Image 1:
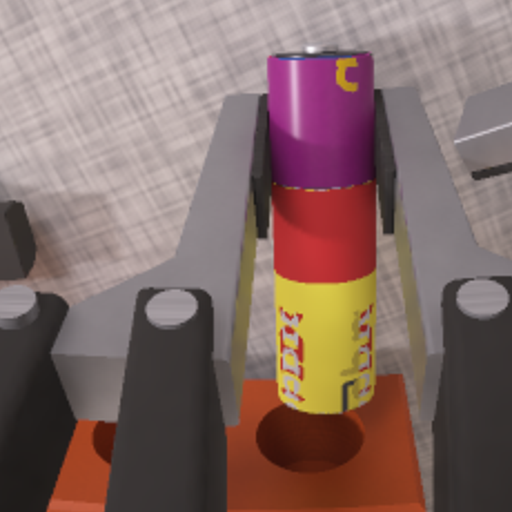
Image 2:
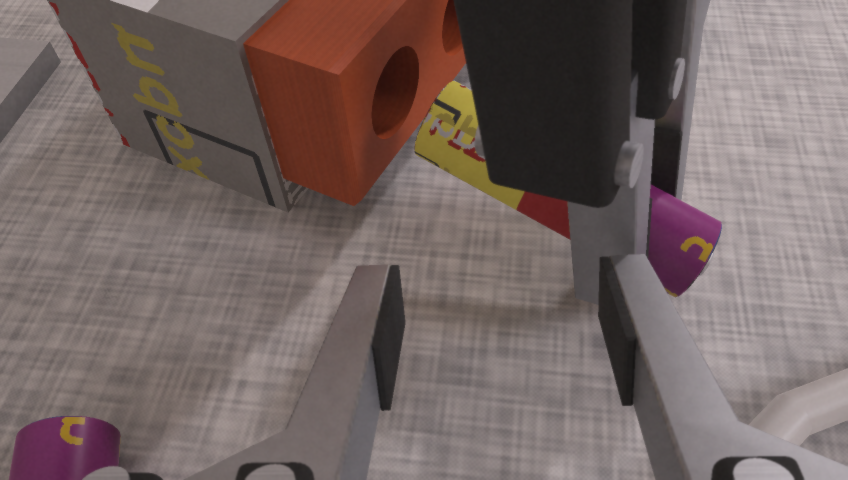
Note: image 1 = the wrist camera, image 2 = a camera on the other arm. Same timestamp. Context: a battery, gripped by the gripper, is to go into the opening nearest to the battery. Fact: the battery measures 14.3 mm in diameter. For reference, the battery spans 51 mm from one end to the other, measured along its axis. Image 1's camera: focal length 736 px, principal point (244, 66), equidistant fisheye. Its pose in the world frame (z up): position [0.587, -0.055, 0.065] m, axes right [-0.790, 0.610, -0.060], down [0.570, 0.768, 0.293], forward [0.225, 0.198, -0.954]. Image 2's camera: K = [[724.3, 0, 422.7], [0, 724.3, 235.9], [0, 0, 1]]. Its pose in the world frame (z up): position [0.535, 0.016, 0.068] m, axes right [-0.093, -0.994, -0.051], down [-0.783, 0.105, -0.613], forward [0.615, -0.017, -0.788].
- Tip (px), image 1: (326, 391)
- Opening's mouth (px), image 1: (310, 433)
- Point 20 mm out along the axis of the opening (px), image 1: (307, 335)
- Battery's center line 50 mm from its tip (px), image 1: (319, 53)
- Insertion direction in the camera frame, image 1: [0.07, 0.95, 0.29]
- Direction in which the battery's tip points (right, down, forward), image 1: [0.04, 1.00, 0.06]
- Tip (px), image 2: (433, 117)
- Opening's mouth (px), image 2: (396, 93)
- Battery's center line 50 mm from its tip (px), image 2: (698, 260)
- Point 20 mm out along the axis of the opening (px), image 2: (498, 126)
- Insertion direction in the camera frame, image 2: [-0.88, -0.35, 0.33]
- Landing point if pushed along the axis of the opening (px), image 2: (389, 102)
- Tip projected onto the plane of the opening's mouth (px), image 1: (326, 432)
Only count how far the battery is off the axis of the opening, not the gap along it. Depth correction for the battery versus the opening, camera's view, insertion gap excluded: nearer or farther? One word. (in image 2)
farther
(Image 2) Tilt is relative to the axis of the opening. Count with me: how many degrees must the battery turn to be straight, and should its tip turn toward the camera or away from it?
9 degrees, away from the camera.
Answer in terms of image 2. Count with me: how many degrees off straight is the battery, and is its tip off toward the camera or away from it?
9 degrees, toward the camera.
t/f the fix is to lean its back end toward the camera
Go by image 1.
true
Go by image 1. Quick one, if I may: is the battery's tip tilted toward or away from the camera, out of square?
Toward
